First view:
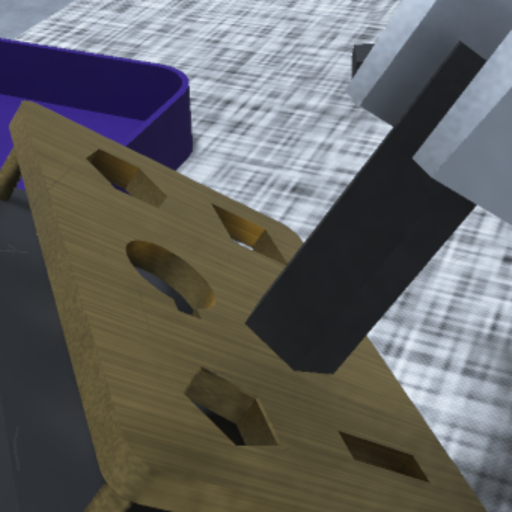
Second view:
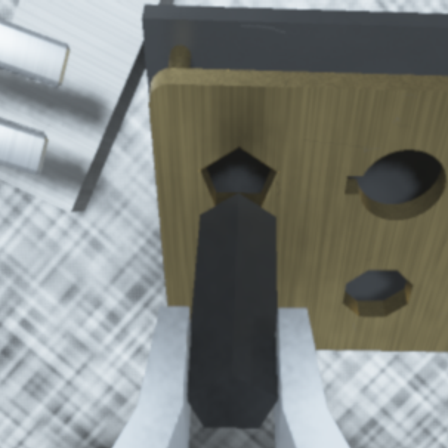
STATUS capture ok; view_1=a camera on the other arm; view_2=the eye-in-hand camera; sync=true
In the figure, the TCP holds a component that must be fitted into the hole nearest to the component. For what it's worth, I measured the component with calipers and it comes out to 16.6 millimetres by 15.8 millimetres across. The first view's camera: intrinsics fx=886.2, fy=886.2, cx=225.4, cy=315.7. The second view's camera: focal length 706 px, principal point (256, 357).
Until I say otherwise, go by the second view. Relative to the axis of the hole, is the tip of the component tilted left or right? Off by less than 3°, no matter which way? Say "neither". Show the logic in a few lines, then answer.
Tip at (237, 225)
30 mm back along its center line: (234, 326)
If it were straight, that would be at (236, 326)
The difference has a component of 1.8 px left
At about 5.16 px/mm, that's 1.8 / 5.16 = 0.3 mm
Its rear end leans asin(0.3 / 30) = 1° that way, so its tip points right
So: neither
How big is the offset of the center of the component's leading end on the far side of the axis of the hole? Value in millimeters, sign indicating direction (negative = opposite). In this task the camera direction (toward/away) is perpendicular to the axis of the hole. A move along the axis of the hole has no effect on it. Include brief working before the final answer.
The second view: tip at (237, 225), hole at (238, 182)
The first view: tip at (287, 340), hole at (232, 408)
Let g be the gap along the axis, d the offset away from the second view's camera, and s the offset to the right in the second view
s ≈ 0.0 mm
In the second view it looks 9.1 mm out along the axis: 0.6 g + 0.8 d = 9.1
In the first view it looks 13.5 mm out along the axis: 0.9 g + 0.29 d + 0.33 s = 13.5
Solving: g = 14.9 mm, d = 0.2 mm
So: +0.2
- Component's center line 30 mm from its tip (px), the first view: (412, 185)
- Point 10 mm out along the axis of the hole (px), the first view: (268, 363)
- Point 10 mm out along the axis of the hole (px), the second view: (238, 210)
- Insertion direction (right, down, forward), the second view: [-0.01, -0.77, 0.63]
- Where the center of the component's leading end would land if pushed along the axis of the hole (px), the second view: (238, 183)
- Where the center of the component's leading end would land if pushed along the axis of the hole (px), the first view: (233, 409)
